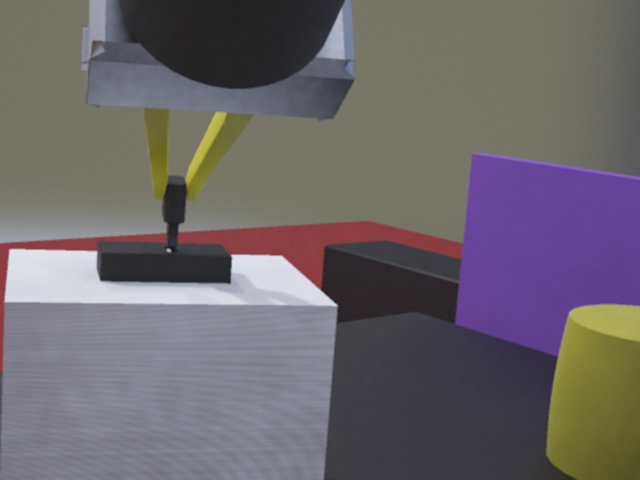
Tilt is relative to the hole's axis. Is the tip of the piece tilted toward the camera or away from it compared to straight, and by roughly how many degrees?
Away from the camera, 6°
